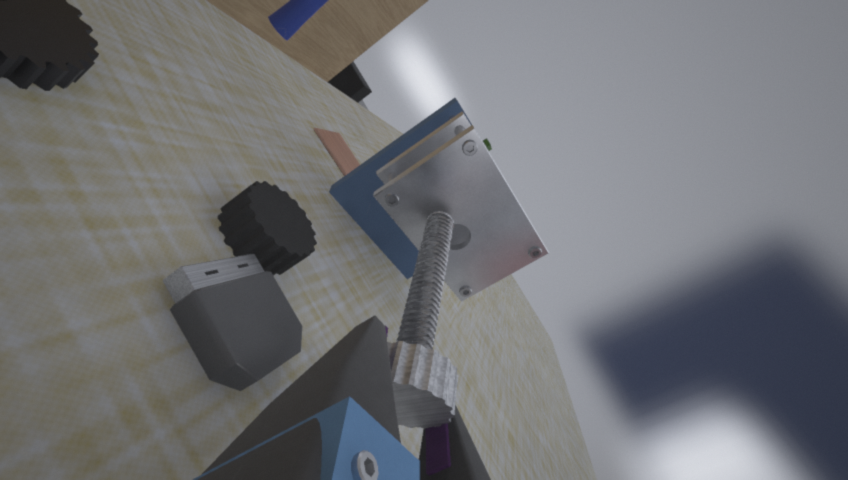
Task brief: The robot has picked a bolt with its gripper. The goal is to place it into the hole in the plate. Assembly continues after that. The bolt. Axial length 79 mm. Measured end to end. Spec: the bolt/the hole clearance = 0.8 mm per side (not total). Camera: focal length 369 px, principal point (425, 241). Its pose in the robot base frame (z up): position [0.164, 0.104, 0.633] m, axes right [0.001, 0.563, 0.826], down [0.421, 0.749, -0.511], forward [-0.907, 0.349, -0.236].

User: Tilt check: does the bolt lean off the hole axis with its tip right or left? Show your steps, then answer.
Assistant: Tip at (440, 221)
50 mm back along its center line: (420, 317)
If it were straight, that would be at (457, 295)
The difference has a component of 42.9 px left
At about 3.11 px/mm, that's 42.9 / 3.11 = 13.8 mm
Its rear end leans asin(13.8 / 50) = 16° that way, so its tip points right
=> Right

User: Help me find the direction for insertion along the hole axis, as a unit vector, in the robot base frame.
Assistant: [-0.99, -0.12, 0.00]

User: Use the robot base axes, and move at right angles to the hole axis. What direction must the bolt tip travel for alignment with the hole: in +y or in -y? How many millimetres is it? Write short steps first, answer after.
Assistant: Move right ≈ 4.9 mm, along [-0.04, 0.34, 0.94]
Move away from the camera ≈ 11.9 mm, along [-0.11, 0.93, -0.34]
y: 4.9 × 0.34 + 11.9 × 0.93 = 12.7 mm
=> 12.7 mm +y

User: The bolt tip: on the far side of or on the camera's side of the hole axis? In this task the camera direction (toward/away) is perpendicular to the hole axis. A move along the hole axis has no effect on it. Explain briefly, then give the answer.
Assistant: Tip at (440, 221), hole at (456, 237)
Gap along the axis ≈ 3.7 mm
Pushed straight in, it lands at (439, 217)
Its miss has a component of 23.3 px towards the camera
Scale that way ≈ 1.97 px/mm
Offset = 23.3 / 1.97 = 11.8 mm
=> Camera's side

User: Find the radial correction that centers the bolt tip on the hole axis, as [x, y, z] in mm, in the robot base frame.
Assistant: [-1.5, 12.7, 0.6]

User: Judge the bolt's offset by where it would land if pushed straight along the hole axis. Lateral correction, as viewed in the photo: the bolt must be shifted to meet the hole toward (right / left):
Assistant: Right

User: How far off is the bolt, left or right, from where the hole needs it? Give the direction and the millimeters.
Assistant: 4.9 mm left

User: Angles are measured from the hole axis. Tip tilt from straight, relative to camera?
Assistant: 9° toward the camera.

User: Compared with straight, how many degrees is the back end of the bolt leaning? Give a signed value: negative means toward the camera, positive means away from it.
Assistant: +9°

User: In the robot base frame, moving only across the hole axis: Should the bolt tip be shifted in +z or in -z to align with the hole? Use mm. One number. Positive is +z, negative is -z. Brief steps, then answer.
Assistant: Move right ≈ 4.9 mm, along [-0.04, 0.34, 0.94]
Move away from the camera ≈ 11.9 mm, along [-0.11, 0.93, -0.34]
z: 4.9 × 0.94 + 11.9 × -0.34 = 0.6 mm
=> 0.6
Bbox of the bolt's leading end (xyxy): [427, 210, 453, 231]
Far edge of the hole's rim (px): (459, 249)
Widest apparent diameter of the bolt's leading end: 27 px
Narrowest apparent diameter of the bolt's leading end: 20 px
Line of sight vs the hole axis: 31 deg
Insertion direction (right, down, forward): [-0.07, -0.51, 0.86]
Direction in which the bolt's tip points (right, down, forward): [0.16, -0.68, 0.72]
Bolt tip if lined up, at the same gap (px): (457, 241)
